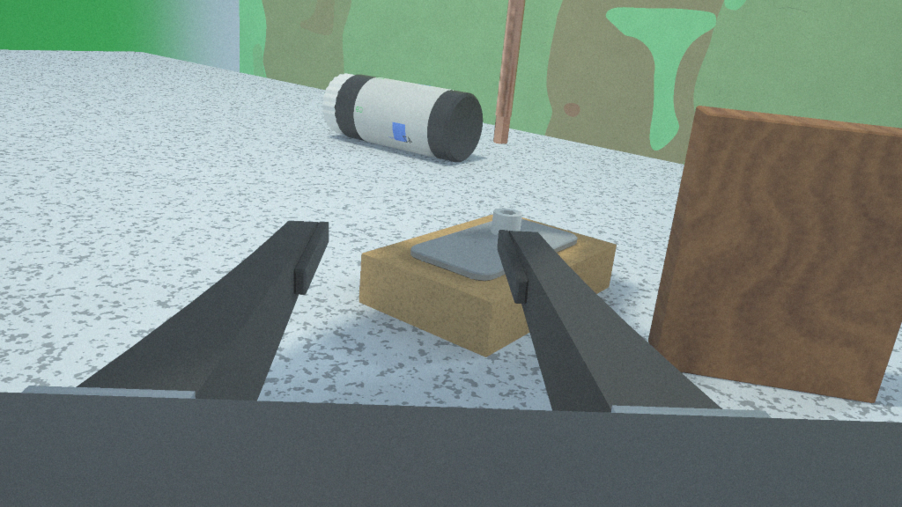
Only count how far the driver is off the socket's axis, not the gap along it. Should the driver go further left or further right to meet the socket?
right
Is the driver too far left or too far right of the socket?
left
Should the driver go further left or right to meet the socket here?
right
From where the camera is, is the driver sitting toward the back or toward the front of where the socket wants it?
back
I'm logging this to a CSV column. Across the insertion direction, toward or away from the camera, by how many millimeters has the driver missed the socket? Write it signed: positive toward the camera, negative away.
-3.7
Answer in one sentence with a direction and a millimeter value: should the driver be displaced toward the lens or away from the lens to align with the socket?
It should be displaced 3.7 mm toward the lens.
